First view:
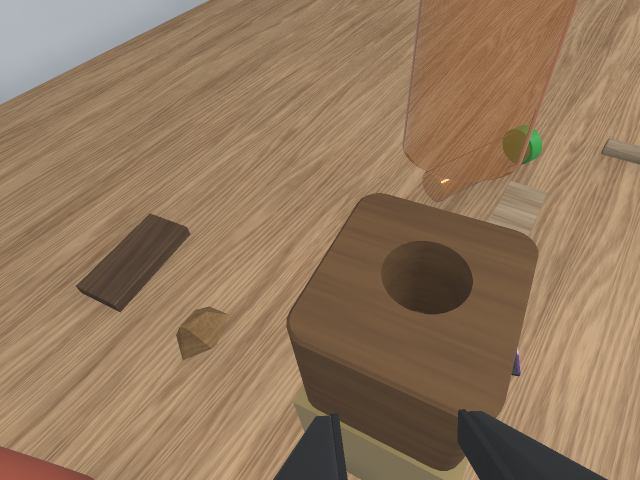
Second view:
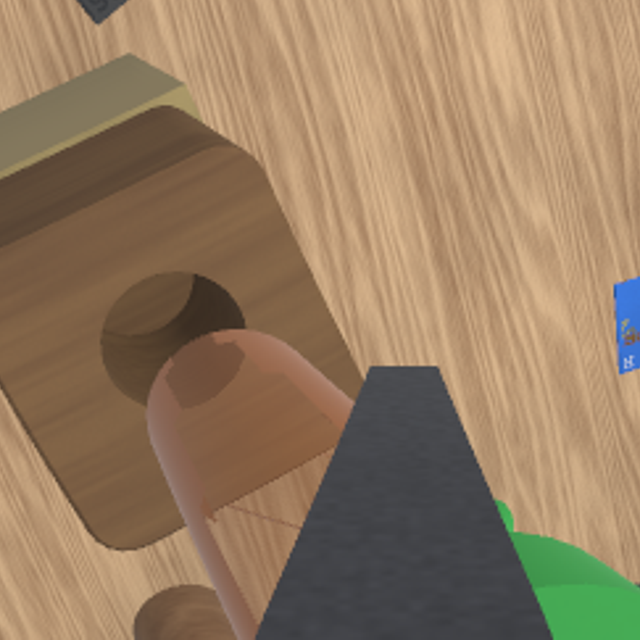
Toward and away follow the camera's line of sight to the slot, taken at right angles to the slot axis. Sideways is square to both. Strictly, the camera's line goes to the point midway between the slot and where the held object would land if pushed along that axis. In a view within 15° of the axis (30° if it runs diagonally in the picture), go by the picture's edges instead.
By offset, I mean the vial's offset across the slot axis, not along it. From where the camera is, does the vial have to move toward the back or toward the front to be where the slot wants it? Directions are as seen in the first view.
front
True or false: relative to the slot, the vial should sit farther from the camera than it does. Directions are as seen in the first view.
False
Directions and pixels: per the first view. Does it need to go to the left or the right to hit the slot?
left
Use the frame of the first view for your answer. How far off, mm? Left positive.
-1.9 mm
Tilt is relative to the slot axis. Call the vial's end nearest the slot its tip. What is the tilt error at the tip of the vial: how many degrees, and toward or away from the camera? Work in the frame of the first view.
8° toward the camera
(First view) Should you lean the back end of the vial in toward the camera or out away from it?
toward
